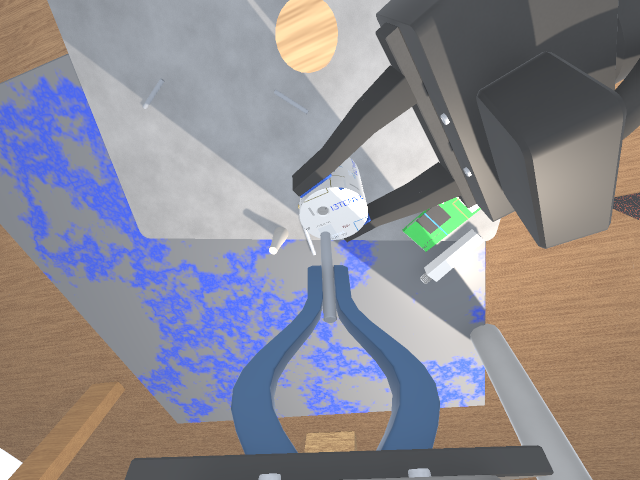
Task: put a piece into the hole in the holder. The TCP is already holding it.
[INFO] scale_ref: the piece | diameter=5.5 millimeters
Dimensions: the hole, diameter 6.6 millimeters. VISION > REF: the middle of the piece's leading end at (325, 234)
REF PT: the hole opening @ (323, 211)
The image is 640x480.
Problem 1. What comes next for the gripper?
It's lined up and straight, so guide it straight in.
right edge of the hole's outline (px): (328, 211)
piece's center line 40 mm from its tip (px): (329, 299)
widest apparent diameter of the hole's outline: 11 px
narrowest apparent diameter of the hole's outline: 9 px
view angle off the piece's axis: 44°
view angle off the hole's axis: 40°
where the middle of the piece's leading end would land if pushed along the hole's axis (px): (323, 211)
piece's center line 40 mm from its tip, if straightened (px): (329, 300)
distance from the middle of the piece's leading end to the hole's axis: 1 mm
